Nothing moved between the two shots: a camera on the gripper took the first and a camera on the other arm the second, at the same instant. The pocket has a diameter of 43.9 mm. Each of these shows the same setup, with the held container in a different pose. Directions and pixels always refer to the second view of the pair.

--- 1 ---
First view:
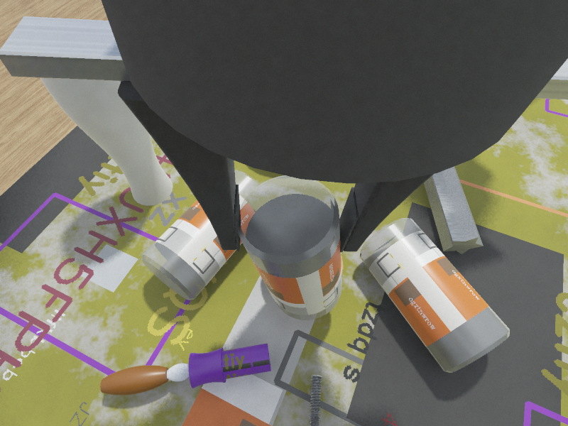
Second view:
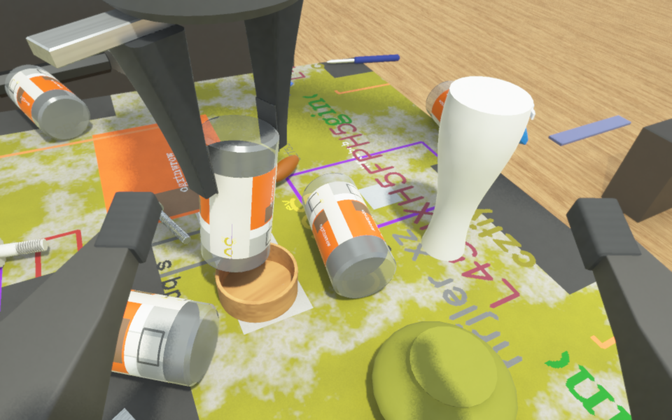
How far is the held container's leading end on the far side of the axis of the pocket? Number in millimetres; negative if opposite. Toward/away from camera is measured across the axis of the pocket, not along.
12
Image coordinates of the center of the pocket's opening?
(257,270)
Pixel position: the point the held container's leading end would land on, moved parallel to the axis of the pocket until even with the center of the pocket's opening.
(236,257)

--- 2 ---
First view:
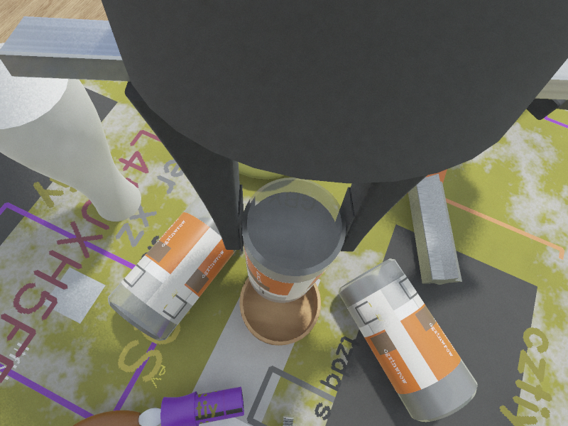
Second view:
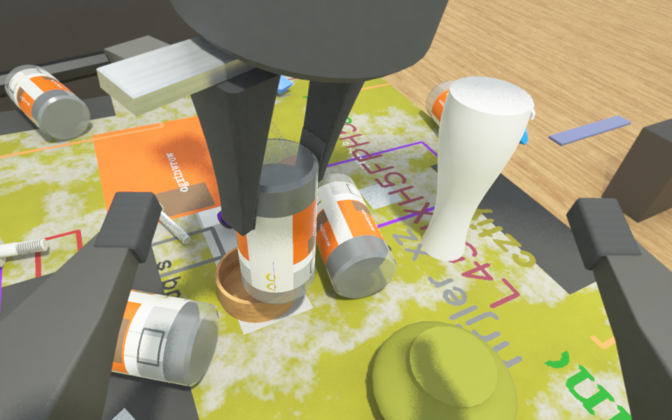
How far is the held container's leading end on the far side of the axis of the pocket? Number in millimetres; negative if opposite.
-13
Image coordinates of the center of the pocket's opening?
(257,270)
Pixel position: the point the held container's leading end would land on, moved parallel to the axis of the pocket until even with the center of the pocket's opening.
(278,286)
